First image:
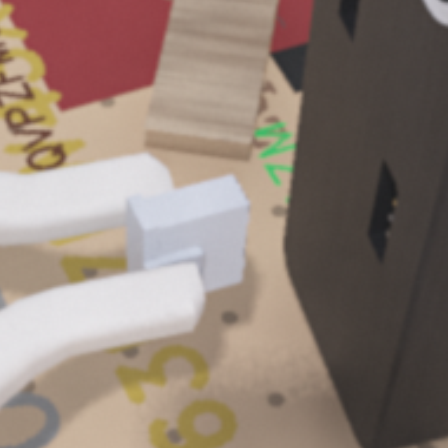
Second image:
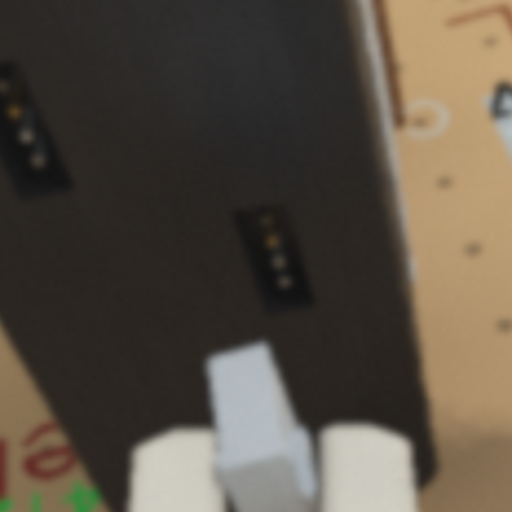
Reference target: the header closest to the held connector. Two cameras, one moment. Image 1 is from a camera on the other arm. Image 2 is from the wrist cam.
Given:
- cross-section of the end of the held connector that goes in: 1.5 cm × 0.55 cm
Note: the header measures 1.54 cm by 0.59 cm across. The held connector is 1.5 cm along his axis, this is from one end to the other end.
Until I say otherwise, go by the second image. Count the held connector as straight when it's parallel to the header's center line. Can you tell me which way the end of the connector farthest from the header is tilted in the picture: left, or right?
Right

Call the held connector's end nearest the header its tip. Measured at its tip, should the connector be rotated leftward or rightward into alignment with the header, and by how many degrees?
Rightward, 6°

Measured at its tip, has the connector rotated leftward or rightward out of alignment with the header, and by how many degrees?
Leftward, 6°

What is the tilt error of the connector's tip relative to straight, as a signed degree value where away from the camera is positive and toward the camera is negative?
+3°

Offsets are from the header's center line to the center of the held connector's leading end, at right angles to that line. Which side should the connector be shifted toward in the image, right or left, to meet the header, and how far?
Right, 2.3 mm

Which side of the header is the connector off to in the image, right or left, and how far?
Left, 2.3 mm

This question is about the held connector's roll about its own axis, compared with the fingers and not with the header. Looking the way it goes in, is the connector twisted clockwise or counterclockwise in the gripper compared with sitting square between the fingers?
It's twisted counterclockwise in the gripper.
